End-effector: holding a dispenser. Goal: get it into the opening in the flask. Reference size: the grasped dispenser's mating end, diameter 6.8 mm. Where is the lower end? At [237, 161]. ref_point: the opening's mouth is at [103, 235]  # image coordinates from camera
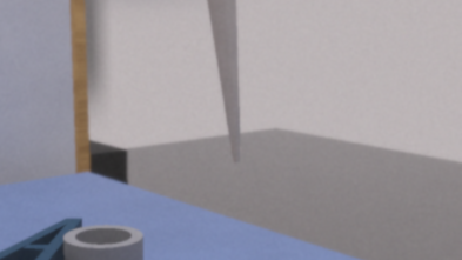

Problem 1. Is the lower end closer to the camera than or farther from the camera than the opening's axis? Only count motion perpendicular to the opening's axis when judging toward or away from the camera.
Farther

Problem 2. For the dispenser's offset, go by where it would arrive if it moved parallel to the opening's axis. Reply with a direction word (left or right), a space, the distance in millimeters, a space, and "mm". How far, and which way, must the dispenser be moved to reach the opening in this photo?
left 21.1 mm

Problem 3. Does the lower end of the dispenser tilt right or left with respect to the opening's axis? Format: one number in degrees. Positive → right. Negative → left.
6

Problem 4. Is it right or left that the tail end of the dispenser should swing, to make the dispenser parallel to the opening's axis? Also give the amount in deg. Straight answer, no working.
6° right

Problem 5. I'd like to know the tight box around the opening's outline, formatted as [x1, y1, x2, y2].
[75, 228, 131, 244]

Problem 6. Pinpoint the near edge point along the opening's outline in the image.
[101, 244]

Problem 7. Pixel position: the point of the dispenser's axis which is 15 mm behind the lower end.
[228, 73]

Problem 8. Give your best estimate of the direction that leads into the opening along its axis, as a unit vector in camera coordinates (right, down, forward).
[-0.01, 0.96, 0.27]

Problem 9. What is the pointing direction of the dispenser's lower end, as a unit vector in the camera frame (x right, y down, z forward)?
[0.11, 0.96, 0.27]

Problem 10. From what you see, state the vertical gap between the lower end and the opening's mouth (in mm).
6.5

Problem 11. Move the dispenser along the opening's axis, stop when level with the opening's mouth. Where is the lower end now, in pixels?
[236, 198]

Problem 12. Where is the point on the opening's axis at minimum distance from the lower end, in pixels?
[102, 192]

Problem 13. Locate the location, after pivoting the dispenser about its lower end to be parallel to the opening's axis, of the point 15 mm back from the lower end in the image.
[238, 73]
